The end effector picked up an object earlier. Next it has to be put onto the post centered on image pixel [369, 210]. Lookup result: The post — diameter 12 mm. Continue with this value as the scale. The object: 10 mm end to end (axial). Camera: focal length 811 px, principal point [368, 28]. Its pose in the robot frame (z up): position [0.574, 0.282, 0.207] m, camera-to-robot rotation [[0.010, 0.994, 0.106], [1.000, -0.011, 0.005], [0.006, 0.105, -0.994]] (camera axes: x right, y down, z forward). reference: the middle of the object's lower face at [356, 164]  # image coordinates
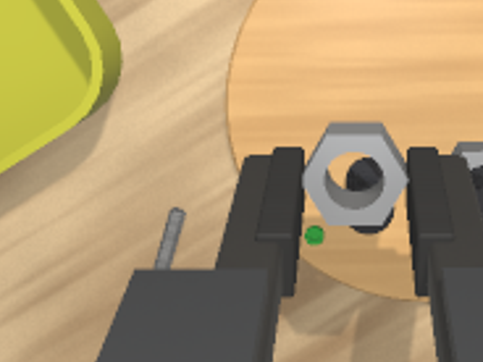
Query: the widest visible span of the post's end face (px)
50 px

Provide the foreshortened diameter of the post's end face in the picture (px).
49 px

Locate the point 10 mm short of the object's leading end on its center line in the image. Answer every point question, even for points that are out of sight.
[354, 180]

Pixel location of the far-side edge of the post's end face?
[368, 235]

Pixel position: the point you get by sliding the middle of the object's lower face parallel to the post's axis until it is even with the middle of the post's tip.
[356, 155]

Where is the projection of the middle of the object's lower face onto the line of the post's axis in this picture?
[369, 222]

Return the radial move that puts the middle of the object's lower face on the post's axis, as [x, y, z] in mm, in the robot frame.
[12.9, 2.7, 0.0]

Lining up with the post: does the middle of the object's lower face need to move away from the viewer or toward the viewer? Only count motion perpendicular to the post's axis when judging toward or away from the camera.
away

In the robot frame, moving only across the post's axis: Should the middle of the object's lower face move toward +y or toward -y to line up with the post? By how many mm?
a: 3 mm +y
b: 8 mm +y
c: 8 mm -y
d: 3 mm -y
a

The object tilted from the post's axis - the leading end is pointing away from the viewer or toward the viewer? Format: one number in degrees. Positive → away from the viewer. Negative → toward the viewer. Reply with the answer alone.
-3

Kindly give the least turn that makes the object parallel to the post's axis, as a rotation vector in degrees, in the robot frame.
[-2, -3, 0]
